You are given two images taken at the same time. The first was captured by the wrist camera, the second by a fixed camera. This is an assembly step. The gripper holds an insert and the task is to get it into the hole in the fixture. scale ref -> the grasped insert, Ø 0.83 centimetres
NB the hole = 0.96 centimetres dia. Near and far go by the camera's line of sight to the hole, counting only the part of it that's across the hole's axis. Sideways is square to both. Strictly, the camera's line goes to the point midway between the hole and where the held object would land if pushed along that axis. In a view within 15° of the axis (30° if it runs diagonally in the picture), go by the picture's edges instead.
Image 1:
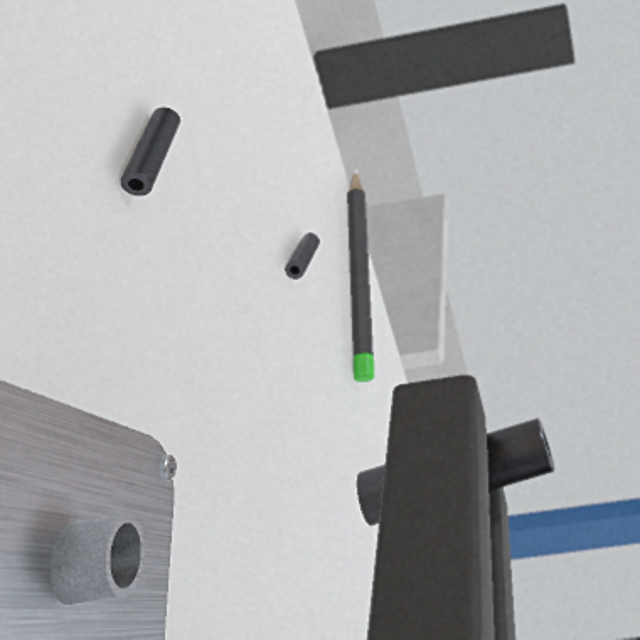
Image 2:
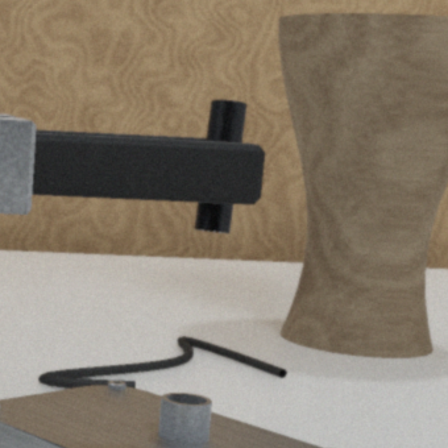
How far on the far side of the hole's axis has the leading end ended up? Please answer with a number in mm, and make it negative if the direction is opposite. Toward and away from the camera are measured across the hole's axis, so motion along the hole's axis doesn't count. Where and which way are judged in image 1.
0.6
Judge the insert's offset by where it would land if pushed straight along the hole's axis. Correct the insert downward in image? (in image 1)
Yes
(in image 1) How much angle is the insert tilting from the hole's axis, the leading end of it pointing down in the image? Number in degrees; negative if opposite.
8
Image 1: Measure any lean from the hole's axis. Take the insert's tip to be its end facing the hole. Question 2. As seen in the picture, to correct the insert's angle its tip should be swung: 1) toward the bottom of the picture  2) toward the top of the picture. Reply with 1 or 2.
2
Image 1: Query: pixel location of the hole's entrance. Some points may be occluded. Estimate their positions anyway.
[126, 555]
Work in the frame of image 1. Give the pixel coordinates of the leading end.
[365, 498]
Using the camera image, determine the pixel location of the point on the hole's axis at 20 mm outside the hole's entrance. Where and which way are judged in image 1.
[243, 539]
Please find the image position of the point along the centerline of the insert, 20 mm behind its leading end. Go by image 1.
[483, 463]
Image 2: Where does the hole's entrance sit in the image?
[186, 399]
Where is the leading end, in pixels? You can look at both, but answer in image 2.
[211, 231]
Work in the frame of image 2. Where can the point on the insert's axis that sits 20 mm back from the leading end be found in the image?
[223, 147]
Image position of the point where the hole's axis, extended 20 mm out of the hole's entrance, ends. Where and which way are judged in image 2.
[193, 317]
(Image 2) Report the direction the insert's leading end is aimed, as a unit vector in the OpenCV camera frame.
[-0.12, 0.99, 0.06]
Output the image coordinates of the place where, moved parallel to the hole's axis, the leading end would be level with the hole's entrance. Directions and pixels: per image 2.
[196, 397]
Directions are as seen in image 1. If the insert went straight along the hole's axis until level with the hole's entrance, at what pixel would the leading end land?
[128, 531]
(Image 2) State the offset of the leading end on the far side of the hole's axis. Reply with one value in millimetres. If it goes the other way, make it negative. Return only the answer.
2.6
